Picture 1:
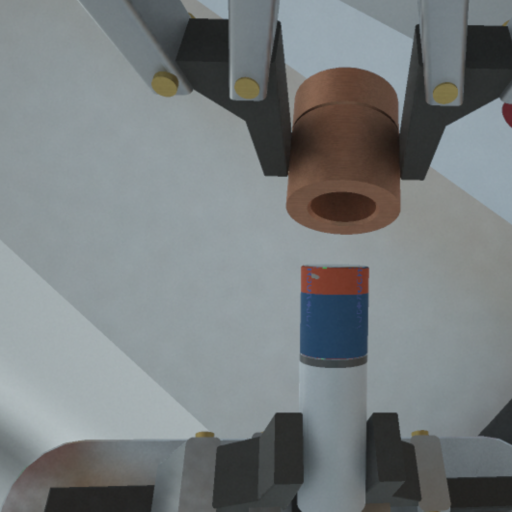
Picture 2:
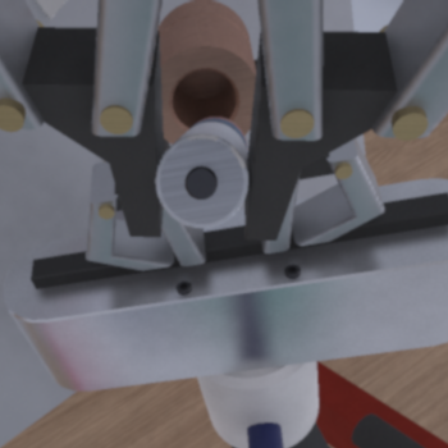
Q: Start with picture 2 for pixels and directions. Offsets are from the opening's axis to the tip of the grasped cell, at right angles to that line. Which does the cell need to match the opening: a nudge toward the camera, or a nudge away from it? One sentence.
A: It needs a nudge toward the camera.
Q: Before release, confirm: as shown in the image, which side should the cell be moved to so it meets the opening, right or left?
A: Left
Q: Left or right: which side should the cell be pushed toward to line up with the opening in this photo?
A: left
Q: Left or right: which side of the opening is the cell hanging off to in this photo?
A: right
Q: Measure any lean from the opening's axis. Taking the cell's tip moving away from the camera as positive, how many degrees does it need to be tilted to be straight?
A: -24°
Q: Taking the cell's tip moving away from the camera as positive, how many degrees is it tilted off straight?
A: 24°
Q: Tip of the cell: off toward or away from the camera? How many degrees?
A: Away, 24°
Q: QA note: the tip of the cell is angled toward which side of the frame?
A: Right
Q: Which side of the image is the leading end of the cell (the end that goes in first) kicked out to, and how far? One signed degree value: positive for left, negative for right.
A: -3°
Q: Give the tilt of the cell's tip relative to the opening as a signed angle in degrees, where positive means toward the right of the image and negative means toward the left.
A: +3°
